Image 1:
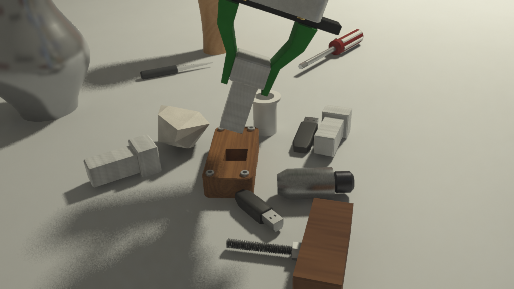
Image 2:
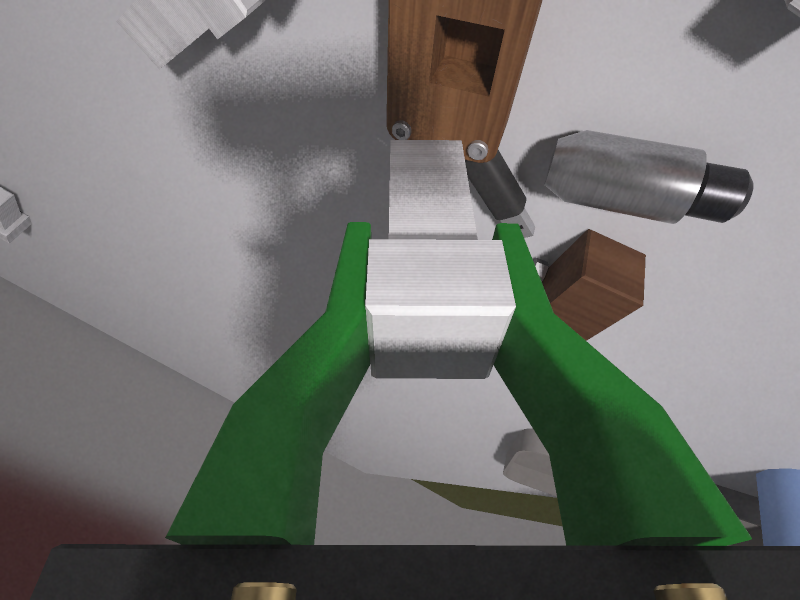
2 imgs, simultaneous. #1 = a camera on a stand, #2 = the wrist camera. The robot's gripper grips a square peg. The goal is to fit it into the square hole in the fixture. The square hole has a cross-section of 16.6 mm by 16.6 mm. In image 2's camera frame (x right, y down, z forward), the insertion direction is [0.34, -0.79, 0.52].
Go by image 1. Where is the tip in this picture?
[231, 126]
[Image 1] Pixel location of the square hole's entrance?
[235, 154]
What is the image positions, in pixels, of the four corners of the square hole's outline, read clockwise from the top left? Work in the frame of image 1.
[225, 148], [248, 148], [246, 160], [223, 160]
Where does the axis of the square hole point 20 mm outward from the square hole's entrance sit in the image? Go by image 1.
[234, 130]
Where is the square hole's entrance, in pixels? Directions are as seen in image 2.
[464, 58]
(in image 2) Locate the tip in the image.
[423, 167]
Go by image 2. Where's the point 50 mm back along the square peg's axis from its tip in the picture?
[435, 350]
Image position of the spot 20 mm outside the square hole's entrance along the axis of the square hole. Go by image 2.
[441, 101]
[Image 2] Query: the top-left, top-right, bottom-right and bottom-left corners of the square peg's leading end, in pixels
[394, 141], [456, 141], [450, 191], [394, 191]
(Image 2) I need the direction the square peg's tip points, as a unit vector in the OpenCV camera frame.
[0.00, -0.79, 0.61]
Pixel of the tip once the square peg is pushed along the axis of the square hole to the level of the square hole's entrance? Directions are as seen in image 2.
[456, 100]
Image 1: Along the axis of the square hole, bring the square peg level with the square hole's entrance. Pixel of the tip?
[234, 163]
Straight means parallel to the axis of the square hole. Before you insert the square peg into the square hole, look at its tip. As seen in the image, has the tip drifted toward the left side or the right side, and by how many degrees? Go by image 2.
The left side, 17 degrees
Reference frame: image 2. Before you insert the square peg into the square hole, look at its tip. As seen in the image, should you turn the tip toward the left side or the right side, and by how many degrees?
The right side, 17 degrees
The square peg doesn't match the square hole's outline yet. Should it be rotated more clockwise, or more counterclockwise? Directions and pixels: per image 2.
It should be rotated more clockwise.
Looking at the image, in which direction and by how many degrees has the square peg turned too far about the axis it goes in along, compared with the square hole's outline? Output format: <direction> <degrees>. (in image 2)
counterclockwise 3
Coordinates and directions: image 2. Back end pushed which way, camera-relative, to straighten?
Away from the camera.
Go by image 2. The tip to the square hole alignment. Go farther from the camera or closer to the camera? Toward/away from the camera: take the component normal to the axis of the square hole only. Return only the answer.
closer
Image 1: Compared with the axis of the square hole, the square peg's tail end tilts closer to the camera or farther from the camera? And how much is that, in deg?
farther, 3°
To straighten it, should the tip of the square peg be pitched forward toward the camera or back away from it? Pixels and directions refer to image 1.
The tip should be pitched back away from the camera.
